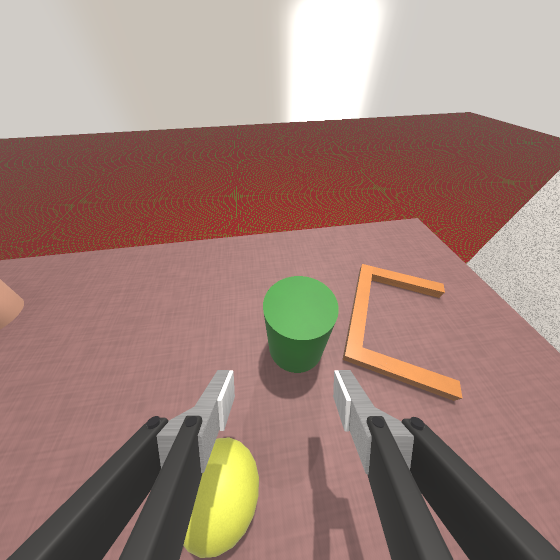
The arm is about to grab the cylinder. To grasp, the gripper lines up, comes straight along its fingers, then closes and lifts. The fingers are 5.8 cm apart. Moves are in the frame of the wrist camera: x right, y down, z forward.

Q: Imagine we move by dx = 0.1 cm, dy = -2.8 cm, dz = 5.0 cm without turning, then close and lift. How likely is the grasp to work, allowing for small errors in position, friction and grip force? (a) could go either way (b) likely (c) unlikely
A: c
